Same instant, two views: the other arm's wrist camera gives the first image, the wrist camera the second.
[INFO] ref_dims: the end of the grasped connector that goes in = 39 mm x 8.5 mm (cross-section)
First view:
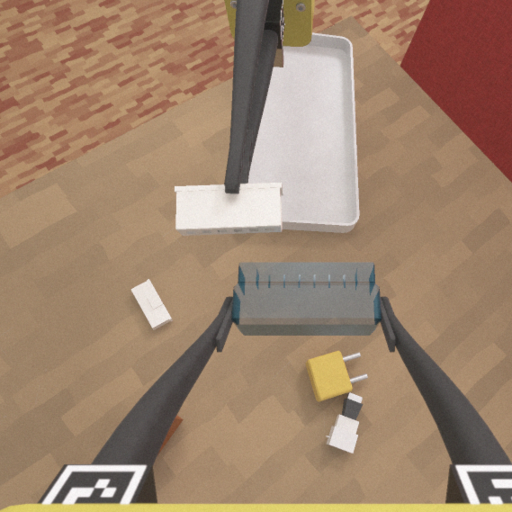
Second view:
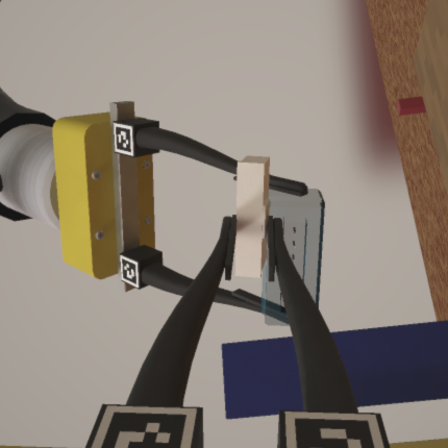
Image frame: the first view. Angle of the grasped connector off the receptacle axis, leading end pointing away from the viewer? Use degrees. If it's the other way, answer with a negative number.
8
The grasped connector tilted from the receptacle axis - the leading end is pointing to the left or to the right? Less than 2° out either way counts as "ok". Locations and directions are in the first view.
Right
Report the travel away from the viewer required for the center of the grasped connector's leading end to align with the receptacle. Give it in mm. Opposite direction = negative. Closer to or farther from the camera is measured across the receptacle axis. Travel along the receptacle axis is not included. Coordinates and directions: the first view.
12.5
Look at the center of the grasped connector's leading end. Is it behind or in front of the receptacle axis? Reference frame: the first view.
In front
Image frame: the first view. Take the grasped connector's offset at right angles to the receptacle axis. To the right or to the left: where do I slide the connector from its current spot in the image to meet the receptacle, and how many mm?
To the right, 30.4 mm
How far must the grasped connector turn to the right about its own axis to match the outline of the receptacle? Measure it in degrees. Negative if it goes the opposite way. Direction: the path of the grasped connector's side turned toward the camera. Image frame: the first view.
0
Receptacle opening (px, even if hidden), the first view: (306, 271)
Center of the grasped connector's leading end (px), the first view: (230, 231)
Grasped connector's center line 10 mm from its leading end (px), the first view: (230, 206)
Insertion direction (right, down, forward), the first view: [0.00, 0.94, -0.35]
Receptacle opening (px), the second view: (293, 268)
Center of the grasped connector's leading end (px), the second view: (256, 208)
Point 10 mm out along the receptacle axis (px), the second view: (294, 279)
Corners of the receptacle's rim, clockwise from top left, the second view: (284, 222), (307, 222), (302, 312), (280, 312)
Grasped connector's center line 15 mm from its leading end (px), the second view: (250, 219)
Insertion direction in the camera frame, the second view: [0.02, -0.27, 0.96]
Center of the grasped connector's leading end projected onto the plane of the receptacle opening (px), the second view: (257, 199)
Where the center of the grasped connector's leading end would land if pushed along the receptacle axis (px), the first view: (228, 258)
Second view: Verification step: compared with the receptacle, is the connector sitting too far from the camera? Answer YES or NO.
NO
